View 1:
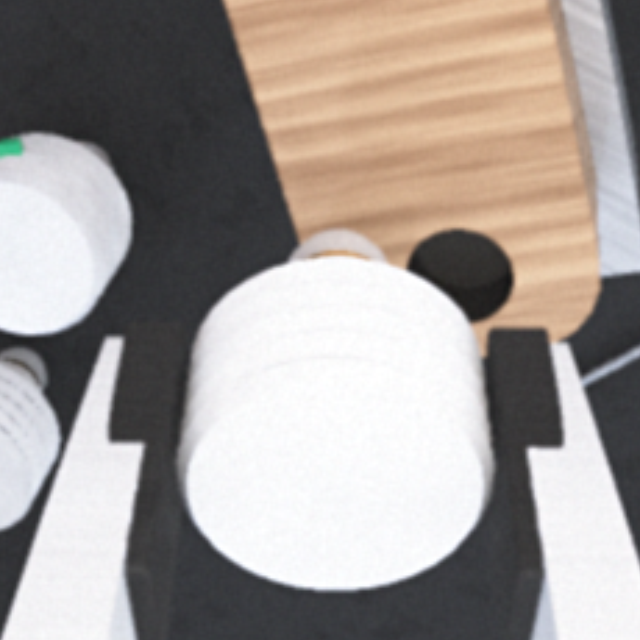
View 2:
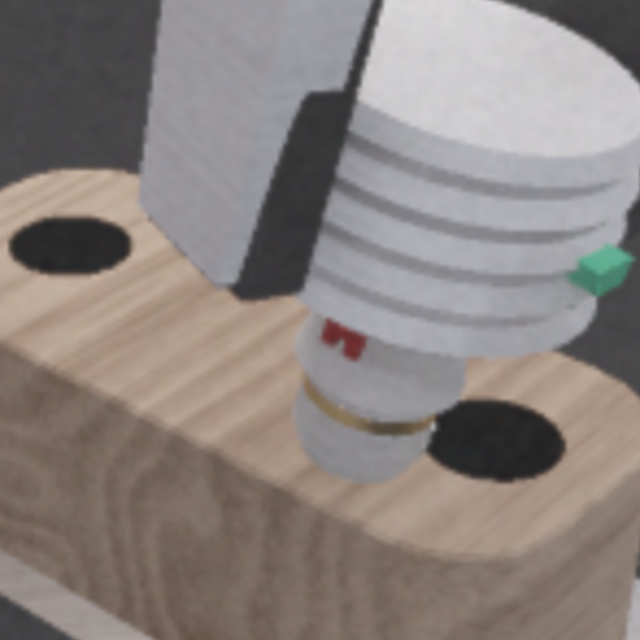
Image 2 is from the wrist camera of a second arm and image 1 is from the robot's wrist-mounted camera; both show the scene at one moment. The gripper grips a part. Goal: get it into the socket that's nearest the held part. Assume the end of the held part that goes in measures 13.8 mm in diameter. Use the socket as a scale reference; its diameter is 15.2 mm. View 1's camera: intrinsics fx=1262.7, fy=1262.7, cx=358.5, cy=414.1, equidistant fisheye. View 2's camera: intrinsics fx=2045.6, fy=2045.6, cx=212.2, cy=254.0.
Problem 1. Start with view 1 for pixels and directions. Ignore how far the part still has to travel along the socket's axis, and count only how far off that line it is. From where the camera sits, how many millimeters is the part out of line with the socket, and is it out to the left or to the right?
16.6 mm, to the left
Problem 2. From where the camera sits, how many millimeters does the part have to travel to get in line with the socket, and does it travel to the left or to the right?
16.6 mm, to the right
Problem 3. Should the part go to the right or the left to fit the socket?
It should go to the right.
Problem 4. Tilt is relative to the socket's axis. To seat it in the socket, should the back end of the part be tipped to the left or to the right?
left
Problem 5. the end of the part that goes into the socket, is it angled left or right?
left
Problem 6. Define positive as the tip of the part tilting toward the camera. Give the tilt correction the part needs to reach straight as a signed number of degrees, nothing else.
-5
